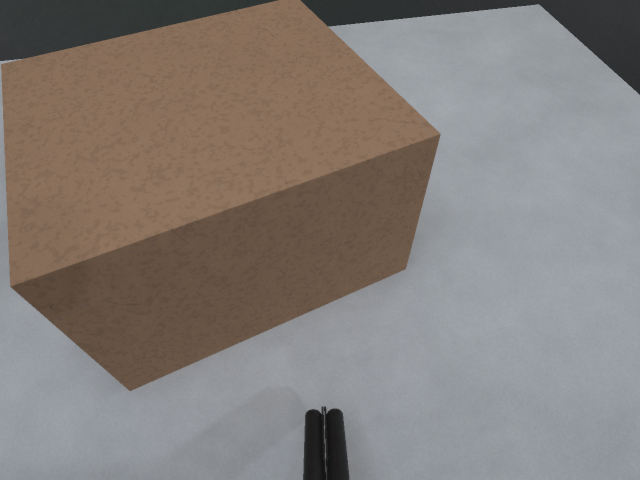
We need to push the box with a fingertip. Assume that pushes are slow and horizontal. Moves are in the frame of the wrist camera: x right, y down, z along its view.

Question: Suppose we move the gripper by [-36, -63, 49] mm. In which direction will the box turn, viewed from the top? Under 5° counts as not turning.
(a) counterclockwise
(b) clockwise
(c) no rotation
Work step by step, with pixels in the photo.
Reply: The push goes from [324, 420] to [239, 224].
In the photo, it goes mostly up.
The center of mass is at [220, 175]. Projected to the push's height, it's at [230, 211].
The push's line passes through the center of mass.
Pushing up, through the center of mass, slides it with almost no turn.
Answer: c

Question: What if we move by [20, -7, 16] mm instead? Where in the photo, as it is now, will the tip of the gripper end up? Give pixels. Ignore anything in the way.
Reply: [381, 381]

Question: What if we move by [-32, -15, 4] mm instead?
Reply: [225, 369]

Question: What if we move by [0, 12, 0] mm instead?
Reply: [324, 459]
